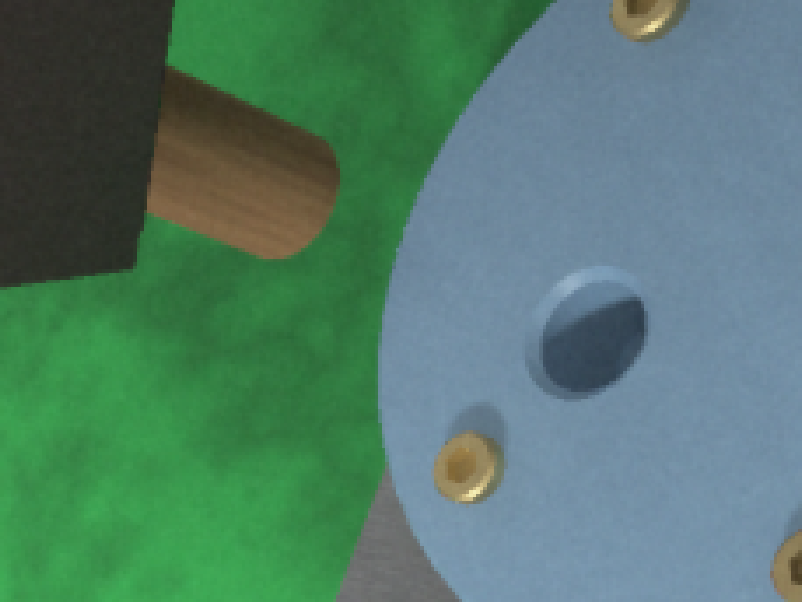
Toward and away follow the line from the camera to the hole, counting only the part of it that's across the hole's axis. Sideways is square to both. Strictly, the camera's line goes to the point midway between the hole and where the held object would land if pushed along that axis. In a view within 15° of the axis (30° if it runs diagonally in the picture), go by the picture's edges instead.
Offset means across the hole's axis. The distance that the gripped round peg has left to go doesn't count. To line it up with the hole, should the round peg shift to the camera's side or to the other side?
the camera's side
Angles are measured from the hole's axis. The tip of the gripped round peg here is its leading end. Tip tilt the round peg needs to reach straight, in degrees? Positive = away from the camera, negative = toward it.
-2°
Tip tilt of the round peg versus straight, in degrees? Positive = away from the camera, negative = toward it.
+2°
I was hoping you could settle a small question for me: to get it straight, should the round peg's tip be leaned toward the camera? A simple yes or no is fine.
Yes
